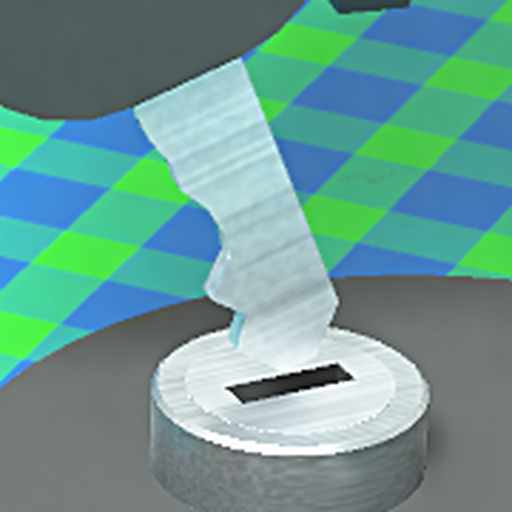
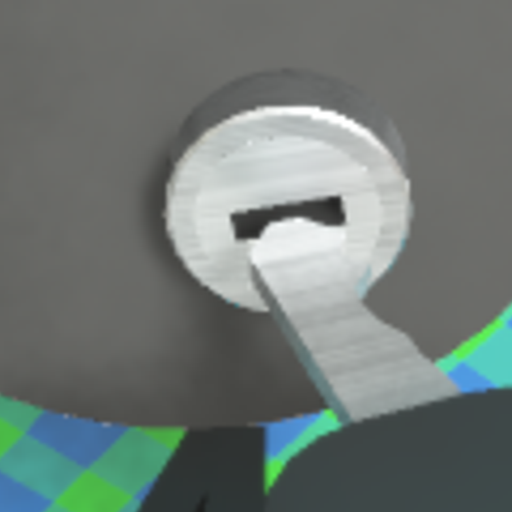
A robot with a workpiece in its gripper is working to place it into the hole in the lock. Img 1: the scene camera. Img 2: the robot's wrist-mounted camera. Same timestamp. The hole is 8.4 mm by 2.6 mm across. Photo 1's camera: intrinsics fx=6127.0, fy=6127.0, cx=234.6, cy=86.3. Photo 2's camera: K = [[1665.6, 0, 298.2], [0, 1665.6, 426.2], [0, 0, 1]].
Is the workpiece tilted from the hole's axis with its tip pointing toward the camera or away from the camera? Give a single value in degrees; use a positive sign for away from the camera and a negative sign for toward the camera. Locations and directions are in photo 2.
-1

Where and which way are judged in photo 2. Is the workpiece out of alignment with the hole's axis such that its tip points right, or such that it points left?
left

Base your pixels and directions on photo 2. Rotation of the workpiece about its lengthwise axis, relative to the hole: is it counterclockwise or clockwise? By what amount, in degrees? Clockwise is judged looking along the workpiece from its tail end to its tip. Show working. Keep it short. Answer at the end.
Across its tip, its midline runs from (269, 235) to (299, 228)
Matched to the hole, that would run from (270, 237) to (299, 226)
So it's rolled about 11° clockwise
Final answer: clockwise, 11 degrees

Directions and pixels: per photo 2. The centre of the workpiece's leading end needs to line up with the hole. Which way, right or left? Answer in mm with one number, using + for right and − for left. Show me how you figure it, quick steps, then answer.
Tip at (284, 232), hole at (288, 218)
Gap along the axis ≈ 1.9 mm
Pushed straight in, it lands at (284, 217)
Its miss has a component of 3.2 px left
Scale that way ≈ 13.56 px/mm
Offset = 3.2 / 13.56 = 0.2 mm
Final answer: 0.2
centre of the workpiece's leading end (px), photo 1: (295, 358)
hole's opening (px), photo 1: (290, 383)
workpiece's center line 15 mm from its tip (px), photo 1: (219, 171)
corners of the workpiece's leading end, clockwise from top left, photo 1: (274, 359), (306, 343), (315, 356), (283, 372)
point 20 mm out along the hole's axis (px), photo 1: (301, 107)
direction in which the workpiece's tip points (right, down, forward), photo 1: [0.33, 0.82, 0.47]
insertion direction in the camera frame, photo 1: [-0.03, 0.91, 0.42]
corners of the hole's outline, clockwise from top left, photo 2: (228, 212), (341, 194), (347, 223), (236, 241)
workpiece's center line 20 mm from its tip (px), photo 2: (396, 398)
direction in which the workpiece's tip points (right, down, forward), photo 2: [-0.37, -0.62, 0.69]
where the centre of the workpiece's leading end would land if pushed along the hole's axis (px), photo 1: (294, 383)
